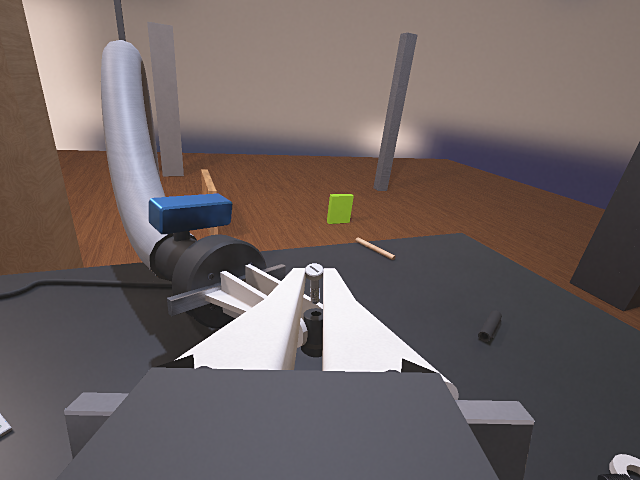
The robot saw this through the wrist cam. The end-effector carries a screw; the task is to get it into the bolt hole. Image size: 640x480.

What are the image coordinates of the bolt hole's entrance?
(316, 313)

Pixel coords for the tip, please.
(314, 301)

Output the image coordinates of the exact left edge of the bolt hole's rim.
(310, 313)

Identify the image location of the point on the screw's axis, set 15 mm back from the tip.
(314, 282)

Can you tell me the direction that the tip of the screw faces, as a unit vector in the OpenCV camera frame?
[0.01, 0.78, 0.62]

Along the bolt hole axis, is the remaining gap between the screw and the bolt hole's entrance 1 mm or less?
no

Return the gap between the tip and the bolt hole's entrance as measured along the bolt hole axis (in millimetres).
9

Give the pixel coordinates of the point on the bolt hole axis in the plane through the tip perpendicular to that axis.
(316, 298)

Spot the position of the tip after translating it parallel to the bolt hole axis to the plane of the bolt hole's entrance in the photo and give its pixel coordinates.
(314, 316)

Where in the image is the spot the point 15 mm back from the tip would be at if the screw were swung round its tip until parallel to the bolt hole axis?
(315, 275)

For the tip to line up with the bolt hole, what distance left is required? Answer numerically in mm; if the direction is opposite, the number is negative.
-1

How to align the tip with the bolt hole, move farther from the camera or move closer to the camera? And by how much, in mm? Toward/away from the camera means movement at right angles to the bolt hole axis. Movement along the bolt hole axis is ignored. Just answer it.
3 mm farther

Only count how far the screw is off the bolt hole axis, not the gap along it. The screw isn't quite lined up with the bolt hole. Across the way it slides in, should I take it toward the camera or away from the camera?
away

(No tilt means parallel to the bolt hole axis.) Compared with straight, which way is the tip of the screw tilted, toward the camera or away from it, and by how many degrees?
Away from the camera, 24°

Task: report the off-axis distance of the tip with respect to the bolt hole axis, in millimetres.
3
